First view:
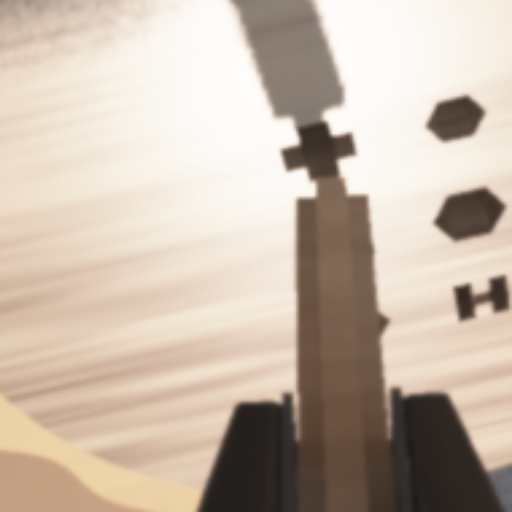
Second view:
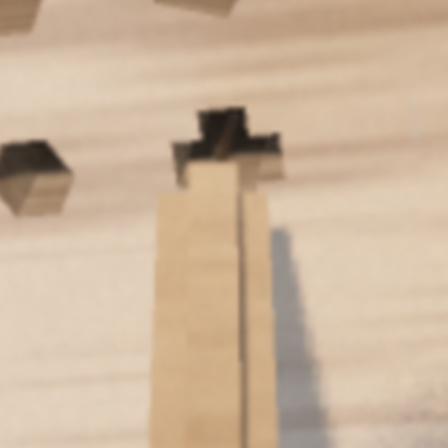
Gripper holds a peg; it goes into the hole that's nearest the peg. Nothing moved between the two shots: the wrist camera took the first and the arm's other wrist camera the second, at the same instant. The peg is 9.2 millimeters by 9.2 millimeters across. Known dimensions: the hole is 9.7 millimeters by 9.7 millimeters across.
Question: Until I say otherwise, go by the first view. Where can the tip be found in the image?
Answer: (332, 208)
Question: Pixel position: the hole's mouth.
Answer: (318, 152)
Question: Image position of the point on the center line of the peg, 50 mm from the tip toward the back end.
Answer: (346, 493)
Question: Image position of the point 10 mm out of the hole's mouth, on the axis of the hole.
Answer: (330, 204)
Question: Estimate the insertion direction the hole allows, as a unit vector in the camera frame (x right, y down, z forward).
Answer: [-0.14, -0.73, 0.66]
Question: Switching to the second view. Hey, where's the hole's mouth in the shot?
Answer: (228, 161)
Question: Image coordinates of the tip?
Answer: (212, 211)
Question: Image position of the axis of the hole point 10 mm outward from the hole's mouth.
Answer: (215, 207)
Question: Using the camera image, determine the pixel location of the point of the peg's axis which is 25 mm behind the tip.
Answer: (212, 404)
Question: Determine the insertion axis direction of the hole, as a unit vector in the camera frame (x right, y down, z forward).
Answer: [0.12, -0.60, 0.79]
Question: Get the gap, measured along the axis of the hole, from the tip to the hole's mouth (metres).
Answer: 0.0108 m
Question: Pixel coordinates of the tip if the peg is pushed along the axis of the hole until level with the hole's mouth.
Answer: (227, 161)
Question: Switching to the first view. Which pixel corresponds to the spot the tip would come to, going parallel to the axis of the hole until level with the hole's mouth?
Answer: (319, 152)
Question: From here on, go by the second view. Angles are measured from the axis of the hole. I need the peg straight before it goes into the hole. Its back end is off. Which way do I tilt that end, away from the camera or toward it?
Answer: Toward the camera.
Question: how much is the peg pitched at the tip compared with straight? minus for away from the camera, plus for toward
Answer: +8°
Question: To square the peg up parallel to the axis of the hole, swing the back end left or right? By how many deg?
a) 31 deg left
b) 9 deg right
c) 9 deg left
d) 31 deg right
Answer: c
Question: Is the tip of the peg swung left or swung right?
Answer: It's swung left.
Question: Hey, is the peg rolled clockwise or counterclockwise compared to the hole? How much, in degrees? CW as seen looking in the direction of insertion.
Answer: Clockwise, 9 deg
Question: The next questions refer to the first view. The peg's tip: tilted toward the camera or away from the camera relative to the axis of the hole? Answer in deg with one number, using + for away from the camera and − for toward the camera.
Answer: 11
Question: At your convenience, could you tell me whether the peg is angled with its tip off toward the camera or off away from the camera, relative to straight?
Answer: Away
